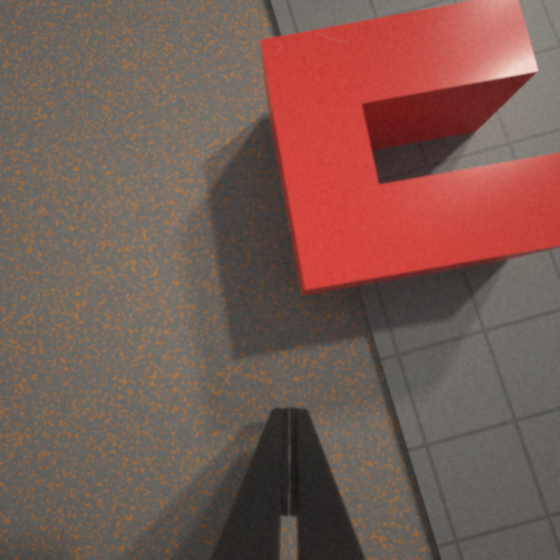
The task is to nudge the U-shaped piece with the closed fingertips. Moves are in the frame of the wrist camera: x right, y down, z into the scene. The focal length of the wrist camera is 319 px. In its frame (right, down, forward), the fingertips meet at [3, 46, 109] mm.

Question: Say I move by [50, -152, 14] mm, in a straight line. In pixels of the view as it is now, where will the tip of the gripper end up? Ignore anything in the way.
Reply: [419, 5]

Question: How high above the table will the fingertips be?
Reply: 9 mm

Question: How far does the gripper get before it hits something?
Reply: About 42 mm
